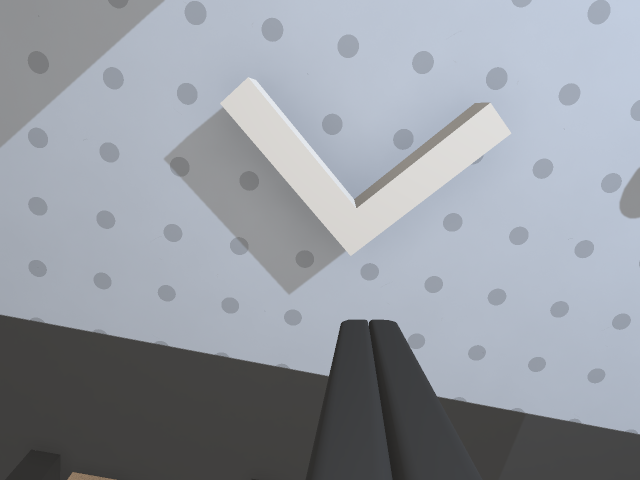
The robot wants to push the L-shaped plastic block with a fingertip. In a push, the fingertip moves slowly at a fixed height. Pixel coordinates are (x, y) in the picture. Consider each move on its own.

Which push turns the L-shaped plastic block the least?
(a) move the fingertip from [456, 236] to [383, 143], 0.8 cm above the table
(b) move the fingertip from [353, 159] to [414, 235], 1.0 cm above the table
(b)

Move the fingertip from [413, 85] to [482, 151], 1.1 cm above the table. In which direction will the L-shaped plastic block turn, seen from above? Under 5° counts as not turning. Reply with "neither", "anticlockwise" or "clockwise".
clockwise

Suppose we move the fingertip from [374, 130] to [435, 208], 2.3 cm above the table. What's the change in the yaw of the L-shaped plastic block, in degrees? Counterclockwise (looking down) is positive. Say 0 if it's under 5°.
-18

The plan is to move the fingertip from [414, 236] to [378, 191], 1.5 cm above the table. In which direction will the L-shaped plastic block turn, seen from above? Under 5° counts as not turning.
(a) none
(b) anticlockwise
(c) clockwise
a

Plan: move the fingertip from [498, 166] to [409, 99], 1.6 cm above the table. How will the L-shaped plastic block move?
It slides, and turns counterclockwise by about 35° (seen from above).

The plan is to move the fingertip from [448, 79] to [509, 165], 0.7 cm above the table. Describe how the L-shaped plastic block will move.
It slides, and turns clockwise by about 25° (seen from above).

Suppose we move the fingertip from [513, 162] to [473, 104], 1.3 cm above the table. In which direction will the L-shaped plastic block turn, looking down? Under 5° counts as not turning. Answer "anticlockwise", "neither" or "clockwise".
anticlockwise

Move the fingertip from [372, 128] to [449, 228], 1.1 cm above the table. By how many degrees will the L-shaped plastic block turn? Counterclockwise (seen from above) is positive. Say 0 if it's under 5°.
-27

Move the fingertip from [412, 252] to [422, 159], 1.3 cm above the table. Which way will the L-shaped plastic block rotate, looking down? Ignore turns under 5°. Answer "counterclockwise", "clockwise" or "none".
counterclockwise

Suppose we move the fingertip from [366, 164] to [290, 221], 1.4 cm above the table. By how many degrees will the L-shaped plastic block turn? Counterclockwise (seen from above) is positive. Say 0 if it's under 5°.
0

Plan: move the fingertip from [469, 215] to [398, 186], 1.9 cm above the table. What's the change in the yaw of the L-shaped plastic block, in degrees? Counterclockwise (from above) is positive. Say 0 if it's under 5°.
0

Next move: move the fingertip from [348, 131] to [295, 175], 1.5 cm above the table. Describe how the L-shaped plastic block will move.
It slides, and turns counterclockwise by about 15° (seen from above).

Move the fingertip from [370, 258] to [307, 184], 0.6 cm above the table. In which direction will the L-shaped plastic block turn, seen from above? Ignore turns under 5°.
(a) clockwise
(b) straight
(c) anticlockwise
a

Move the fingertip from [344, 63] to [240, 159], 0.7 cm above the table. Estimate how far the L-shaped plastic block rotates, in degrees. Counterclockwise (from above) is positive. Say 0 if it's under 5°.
30
